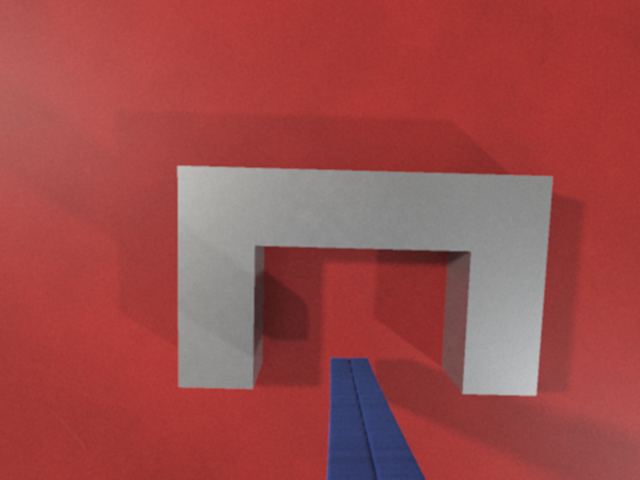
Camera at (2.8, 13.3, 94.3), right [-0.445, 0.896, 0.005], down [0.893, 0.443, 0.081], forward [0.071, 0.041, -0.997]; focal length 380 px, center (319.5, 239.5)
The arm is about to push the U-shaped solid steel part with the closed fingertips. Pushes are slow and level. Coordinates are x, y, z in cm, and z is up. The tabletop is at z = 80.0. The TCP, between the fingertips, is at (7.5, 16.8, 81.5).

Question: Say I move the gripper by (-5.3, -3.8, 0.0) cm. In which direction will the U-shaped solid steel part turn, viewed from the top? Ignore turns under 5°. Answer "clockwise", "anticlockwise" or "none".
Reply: clockwise

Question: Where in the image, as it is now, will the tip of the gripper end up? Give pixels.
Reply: (319, 191)

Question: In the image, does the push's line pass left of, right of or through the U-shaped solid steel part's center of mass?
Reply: Left of it
